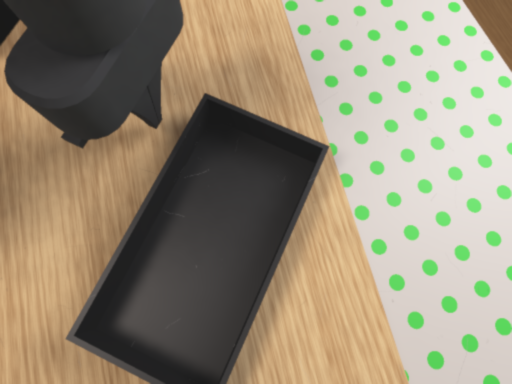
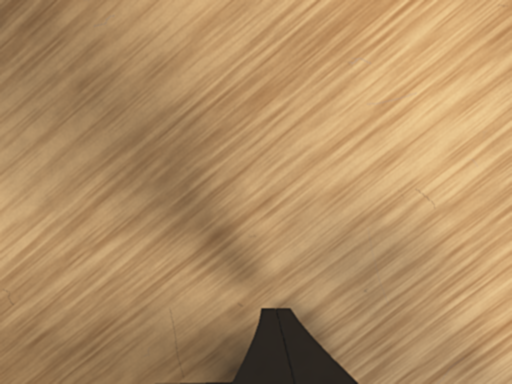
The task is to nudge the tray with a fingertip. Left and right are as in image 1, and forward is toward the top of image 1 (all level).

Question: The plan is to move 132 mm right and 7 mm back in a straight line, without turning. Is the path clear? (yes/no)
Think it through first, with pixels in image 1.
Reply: Path of the gripper's tip: (155, 123) to (304, 132)
Height above the table: 11 mm to 11 mm
After 30 mm, a finger hits the tray at (197, 106).
Answer: no
